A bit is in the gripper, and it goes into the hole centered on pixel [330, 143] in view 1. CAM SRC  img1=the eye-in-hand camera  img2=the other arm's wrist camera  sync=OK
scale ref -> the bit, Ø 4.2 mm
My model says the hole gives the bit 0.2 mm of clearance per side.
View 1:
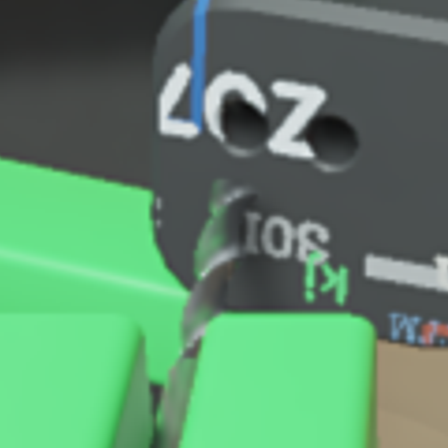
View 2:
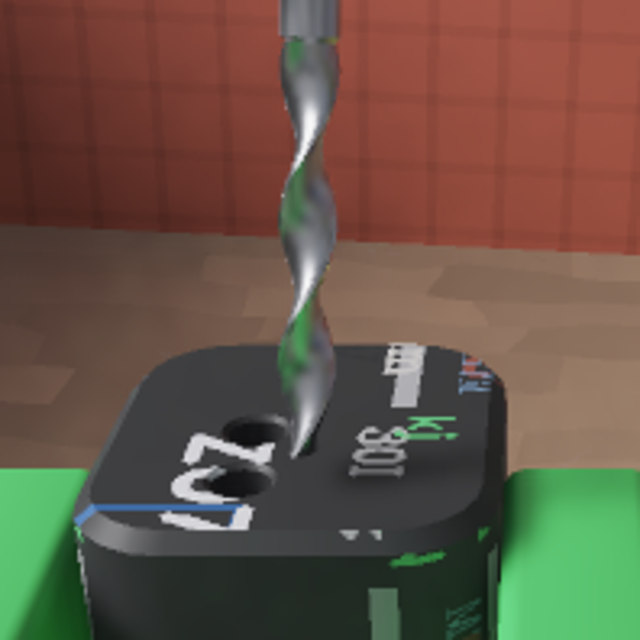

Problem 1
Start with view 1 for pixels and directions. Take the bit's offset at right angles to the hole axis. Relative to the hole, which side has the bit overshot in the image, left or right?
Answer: Left

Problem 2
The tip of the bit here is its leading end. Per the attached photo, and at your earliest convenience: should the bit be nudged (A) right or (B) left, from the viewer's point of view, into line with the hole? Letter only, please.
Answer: A

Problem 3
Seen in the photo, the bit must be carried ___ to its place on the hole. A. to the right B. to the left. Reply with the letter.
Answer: A

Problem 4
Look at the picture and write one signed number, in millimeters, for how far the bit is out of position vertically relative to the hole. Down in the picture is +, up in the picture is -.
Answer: +4.2 mm

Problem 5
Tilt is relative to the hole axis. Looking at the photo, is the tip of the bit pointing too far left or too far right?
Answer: It's pointing too far left.

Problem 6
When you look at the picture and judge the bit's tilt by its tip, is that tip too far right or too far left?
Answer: The tip is too far left.

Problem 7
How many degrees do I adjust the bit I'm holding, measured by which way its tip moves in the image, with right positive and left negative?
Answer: 12°

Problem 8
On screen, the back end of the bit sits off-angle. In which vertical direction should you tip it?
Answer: Up

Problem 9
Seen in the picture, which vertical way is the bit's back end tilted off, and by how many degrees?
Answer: Down, 4°
